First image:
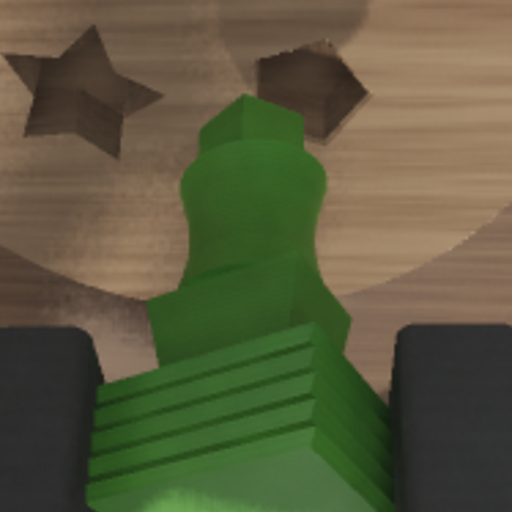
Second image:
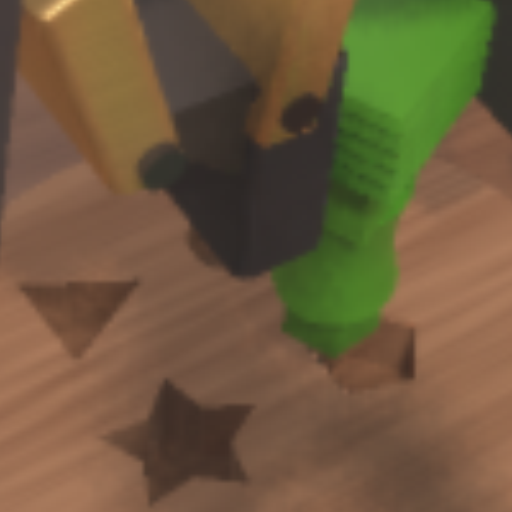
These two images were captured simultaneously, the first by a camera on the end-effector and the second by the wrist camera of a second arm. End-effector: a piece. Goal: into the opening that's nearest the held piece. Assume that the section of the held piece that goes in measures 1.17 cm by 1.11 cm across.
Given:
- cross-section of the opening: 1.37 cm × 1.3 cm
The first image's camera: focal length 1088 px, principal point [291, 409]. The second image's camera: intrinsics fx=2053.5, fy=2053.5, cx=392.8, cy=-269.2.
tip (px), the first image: [254, 132]
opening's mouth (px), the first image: [306, 95]
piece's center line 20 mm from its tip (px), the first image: [251, 276]
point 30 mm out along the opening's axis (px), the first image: [305, 285]
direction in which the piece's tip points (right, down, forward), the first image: [0.00, -0.86, 0.51]
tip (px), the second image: [328, 319]
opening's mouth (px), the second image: [366, 348]
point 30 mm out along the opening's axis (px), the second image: [379, 158]
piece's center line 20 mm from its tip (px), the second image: [347, 202]
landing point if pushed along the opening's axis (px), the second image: [325, 364]
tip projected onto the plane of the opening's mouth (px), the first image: [256, 90]

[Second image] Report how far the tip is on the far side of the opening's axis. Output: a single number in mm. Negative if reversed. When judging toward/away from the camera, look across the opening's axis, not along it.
-3

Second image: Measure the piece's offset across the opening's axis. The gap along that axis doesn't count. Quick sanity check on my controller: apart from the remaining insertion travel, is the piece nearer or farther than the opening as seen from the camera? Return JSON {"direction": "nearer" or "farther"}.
{"direction": "nearer"}

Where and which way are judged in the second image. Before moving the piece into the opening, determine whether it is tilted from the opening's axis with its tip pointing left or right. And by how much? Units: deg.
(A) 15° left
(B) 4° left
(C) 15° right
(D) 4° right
B

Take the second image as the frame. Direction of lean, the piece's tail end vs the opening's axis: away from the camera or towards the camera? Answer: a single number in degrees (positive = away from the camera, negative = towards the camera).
-5

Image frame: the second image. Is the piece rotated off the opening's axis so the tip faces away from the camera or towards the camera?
away

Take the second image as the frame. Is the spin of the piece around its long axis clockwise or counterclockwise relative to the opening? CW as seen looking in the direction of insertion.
counterclockwise

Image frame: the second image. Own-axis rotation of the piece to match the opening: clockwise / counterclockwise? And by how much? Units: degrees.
26° clockwise

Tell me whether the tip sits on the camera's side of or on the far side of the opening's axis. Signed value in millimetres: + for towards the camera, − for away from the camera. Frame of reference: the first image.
0
